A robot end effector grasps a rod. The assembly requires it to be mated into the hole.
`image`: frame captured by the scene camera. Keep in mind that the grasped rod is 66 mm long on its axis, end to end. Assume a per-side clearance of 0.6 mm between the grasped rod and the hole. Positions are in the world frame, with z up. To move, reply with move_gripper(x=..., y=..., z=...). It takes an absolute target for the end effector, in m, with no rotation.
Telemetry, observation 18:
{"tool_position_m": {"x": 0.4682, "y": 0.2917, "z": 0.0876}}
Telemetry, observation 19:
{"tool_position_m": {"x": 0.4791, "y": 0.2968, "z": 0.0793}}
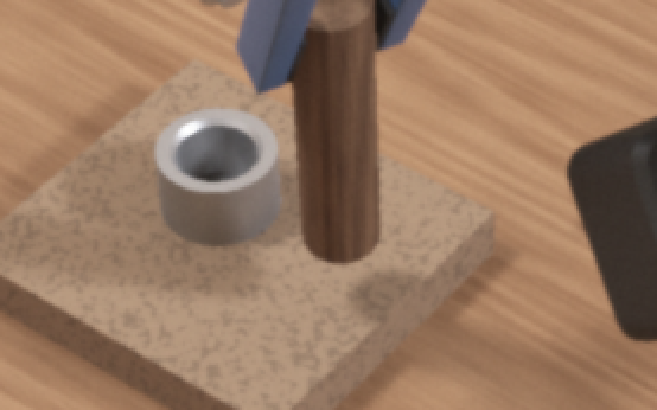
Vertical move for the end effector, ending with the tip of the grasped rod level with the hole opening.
move_gripper(x=0.4791, y=0.2968, z=0.0766)
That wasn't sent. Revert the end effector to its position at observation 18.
move_gripper(x=0.4682, y=0.2917, z=0.0876)
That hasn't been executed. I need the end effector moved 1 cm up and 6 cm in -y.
move_gripper(x=0.4791, y=0.2368, z=0.0893)
